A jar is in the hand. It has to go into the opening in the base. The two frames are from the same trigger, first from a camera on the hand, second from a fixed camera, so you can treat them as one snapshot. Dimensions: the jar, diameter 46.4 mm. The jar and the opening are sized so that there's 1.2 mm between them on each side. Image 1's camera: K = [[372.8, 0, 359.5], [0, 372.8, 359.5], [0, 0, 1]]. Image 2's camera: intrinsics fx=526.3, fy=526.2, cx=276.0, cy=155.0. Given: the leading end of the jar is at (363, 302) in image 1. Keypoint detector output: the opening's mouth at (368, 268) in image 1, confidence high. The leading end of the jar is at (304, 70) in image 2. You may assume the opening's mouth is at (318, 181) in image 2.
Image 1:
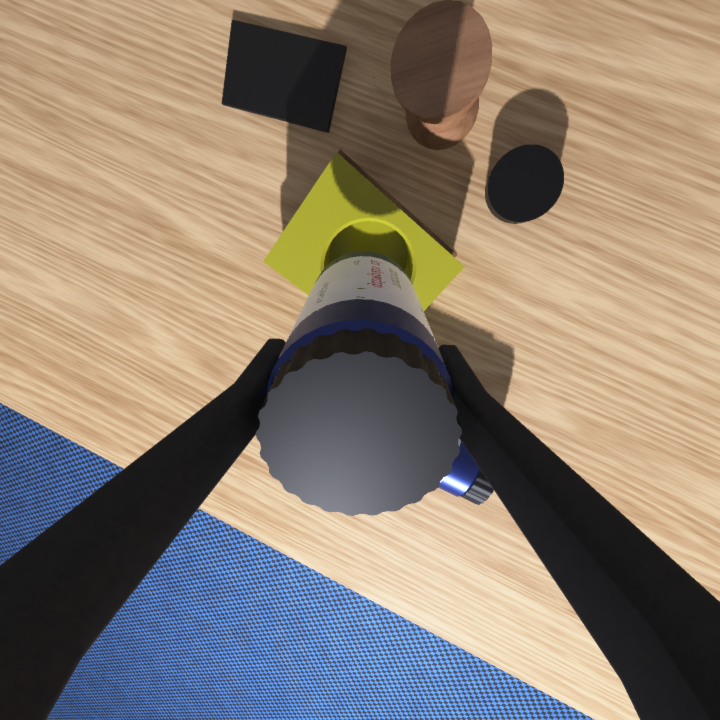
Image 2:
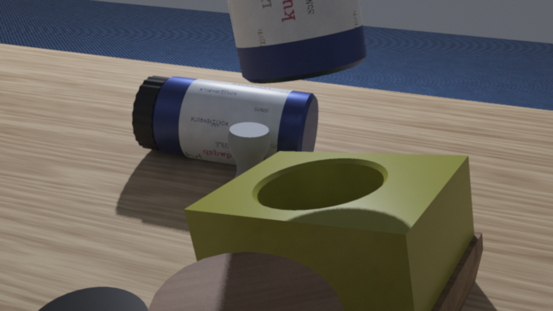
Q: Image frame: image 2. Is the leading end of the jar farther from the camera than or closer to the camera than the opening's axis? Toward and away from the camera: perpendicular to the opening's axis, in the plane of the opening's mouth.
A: farther

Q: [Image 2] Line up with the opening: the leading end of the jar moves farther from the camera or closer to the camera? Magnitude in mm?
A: 6.3 mm closer
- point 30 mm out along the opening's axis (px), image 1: (368, 282)
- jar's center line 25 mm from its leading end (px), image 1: (362, 322)
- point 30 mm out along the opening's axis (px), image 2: (306, 105)
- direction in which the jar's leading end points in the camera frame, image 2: [0.18, 0.94, 0.28]
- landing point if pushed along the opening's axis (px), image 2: (321, 175)
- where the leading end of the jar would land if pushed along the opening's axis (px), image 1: (364, 279)

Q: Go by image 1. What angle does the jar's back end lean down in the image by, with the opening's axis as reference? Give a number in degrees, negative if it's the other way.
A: 0

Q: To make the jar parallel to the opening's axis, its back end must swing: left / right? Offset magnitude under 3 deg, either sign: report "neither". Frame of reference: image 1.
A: neither
